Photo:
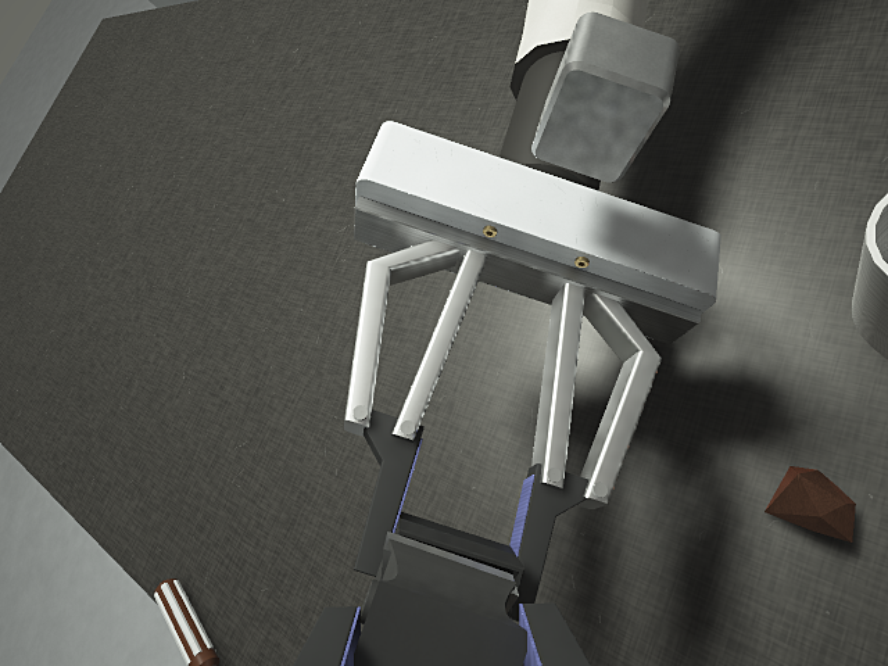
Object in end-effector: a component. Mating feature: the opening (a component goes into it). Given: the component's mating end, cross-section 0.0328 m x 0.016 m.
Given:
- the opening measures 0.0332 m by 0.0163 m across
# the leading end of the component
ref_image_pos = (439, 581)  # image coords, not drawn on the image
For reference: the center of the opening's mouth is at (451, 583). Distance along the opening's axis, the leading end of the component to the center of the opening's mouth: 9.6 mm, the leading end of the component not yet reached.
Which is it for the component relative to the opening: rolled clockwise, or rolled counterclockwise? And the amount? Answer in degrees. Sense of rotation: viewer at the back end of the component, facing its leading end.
clockwise, 1.2 degrees
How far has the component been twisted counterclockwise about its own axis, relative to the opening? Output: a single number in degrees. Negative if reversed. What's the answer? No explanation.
-1.2
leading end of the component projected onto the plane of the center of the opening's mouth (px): (437, 569)
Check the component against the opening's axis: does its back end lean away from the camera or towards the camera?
away
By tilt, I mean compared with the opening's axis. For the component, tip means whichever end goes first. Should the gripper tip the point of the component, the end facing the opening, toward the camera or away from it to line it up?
Away from it
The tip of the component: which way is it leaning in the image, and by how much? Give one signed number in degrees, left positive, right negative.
-3.9°
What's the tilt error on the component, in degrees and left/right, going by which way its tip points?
3.9° right
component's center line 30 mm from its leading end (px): (440, 646)
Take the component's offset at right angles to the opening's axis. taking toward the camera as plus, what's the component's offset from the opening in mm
+4.5 mm
